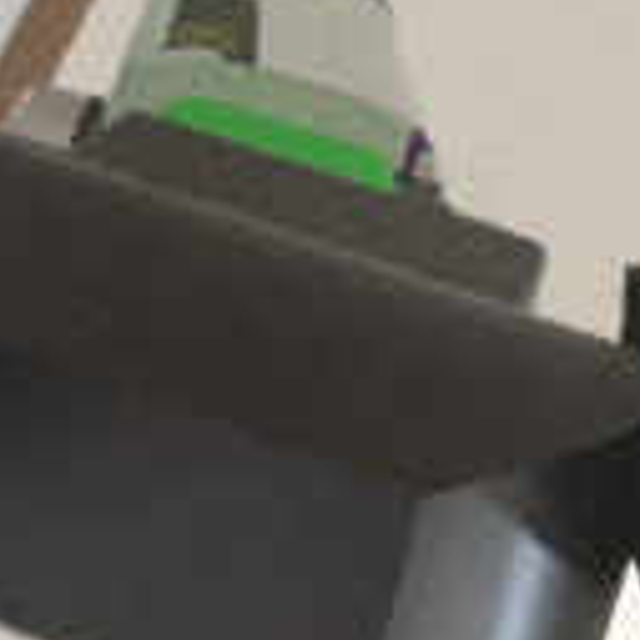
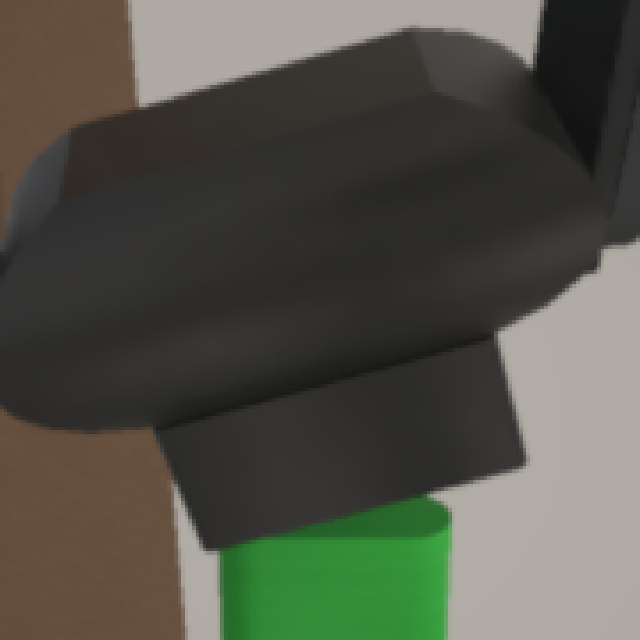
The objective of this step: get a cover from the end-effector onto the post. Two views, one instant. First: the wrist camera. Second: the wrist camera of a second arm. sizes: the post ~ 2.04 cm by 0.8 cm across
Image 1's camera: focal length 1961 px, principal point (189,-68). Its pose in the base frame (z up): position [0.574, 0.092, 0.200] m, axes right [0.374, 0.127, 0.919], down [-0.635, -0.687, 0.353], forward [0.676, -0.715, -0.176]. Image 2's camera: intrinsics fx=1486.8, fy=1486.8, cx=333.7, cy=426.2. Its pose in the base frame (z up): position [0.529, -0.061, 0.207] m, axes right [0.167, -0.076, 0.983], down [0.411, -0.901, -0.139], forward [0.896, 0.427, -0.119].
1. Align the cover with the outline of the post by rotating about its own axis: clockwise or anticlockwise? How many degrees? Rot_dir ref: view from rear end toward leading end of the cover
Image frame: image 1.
clockwise, 4°
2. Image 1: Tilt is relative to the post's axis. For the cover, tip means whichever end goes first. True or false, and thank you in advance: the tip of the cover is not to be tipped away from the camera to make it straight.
False
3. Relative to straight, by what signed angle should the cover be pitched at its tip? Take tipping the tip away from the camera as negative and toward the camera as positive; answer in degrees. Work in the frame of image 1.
-3°
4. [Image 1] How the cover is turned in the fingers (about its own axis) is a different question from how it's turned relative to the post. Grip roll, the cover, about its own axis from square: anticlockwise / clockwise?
clockwise
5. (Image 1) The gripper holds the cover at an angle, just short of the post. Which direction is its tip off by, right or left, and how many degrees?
Right, 17 degrees
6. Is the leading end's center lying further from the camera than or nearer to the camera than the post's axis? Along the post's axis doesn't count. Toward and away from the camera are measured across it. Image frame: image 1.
nearer
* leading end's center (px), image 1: (303,286)
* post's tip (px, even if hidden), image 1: (266,277)
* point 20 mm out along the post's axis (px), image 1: (264,387)
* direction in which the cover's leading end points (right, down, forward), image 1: [0.33, -0.17, 0.93]
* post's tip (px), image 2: (334,515)
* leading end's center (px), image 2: (356,460)
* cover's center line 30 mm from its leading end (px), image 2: (253,146)
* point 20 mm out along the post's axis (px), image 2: (334,299)
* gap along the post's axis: 4.6 mm
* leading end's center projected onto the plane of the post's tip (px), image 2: (356,506)
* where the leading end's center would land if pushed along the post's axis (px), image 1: (302,264)
